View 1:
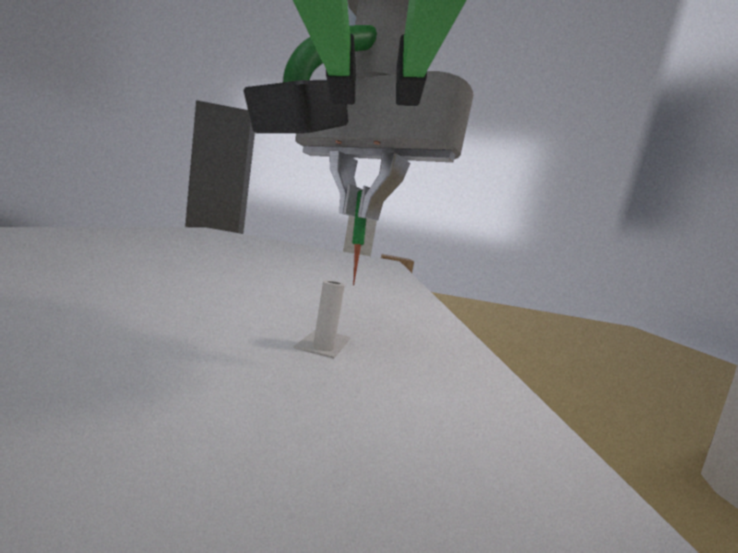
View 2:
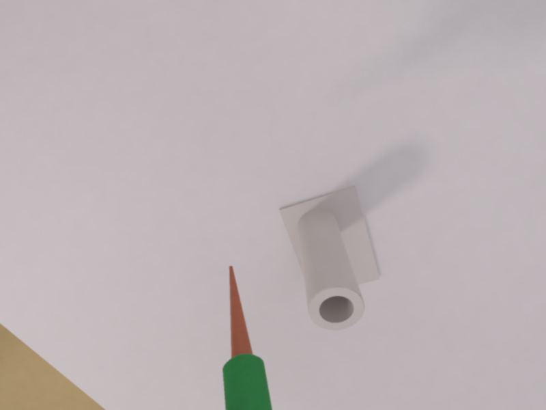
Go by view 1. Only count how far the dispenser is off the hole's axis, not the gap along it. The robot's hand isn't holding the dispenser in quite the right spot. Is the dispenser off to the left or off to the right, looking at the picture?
It's off to the right.

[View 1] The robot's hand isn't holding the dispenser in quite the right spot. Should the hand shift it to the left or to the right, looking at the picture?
It should shift it to the left.

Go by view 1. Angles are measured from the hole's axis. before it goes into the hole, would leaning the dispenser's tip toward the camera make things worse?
yes

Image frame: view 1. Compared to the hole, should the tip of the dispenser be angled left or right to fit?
Left.

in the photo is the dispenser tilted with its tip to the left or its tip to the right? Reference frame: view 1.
right

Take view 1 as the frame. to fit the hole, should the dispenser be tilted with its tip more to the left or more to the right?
left

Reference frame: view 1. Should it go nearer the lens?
No

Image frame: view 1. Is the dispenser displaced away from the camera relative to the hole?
No

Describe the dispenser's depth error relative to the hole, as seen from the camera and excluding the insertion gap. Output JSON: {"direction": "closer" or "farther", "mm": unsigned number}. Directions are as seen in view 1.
{"direction": "closer", "mm": 39}
